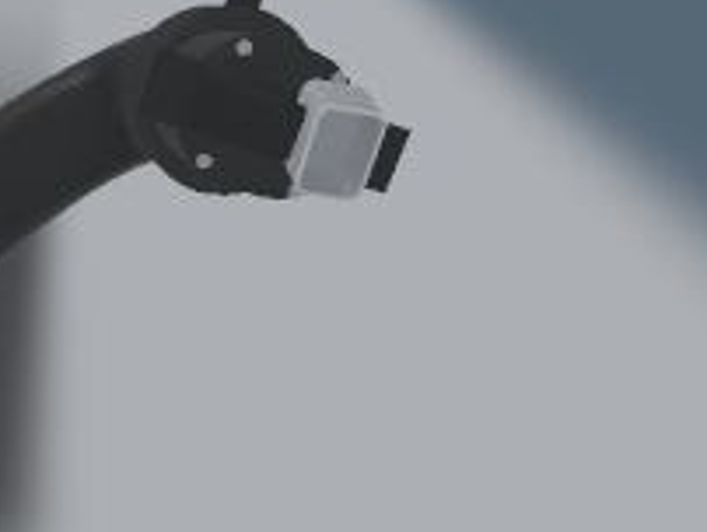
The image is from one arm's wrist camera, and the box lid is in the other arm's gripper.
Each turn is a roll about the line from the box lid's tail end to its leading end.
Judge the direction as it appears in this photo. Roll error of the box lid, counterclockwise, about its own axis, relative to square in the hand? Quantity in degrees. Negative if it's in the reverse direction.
+8
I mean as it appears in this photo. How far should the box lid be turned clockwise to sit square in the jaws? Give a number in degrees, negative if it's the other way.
+8
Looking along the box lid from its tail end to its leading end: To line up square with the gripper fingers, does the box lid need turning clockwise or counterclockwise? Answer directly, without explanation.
Counterclockwise
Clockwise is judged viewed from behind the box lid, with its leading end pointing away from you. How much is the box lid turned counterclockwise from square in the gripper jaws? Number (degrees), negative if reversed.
-8
